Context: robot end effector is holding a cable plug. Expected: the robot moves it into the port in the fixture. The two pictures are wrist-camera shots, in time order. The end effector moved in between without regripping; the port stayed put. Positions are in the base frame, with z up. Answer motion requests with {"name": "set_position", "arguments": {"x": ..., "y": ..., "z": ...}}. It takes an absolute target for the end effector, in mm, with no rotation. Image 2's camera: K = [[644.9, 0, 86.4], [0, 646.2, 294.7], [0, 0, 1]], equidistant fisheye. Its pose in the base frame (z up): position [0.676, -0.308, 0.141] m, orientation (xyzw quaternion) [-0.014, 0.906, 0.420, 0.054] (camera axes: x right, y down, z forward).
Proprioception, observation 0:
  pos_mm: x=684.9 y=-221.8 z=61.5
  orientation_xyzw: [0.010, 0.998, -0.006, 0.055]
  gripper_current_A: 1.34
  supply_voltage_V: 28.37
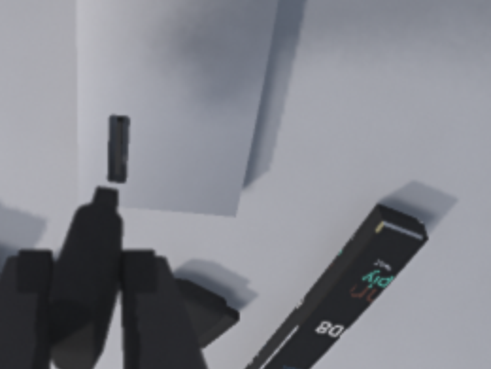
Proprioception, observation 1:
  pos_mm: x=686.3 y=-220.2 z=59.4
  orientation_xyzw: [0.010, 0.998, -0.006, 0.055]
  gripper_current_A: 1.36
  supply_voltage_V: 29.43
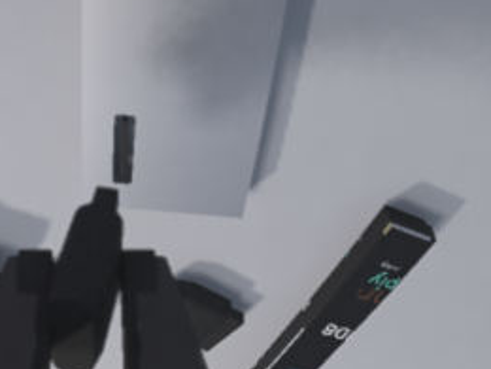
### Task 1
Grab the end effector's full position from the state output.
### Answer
x=686.3 y=-220.2 z=59.4
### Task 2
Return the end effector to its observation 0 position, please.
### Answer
{"name": "set_position", "arguments": {"x": 684.9, "y": -221.8, "z": 61.5}}
